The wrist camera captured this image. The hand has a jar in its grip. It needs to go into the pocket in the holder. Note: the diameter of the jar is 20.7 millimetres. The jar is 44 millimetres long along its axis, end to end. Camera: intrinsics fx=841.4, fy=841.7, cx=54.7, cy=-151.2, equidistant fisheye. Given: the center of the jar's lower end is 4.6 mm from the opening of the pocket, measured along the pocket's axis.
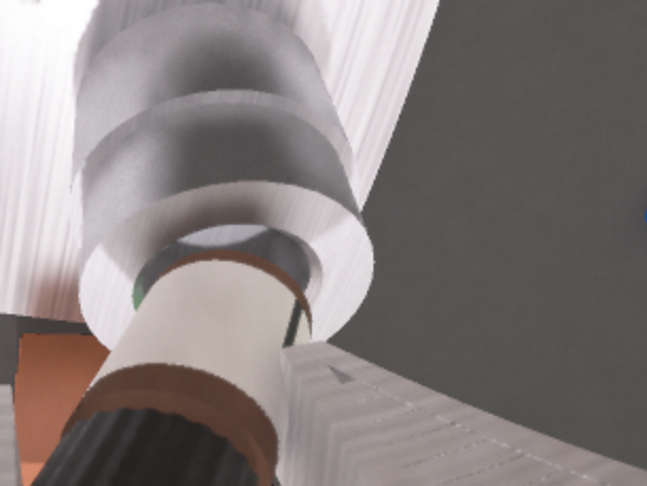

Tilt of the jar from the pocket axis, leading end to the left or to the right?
right
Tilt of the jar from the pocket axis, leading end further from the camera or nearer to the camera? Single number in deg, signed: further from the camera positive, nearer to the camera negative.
19
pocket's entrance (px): [228, 291]
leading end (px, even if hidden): [231, 312]
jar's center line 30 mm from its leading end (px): [162, 469]
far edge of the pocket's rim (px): [235, 342]
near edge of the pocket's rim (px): [219, 233]
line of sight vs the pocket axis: 48°
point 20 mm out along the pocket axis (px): [245, 415]
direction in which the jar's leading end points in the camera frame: [0.39, -0.03, 0.92]
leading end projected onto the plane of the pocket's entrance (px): [227, 286]
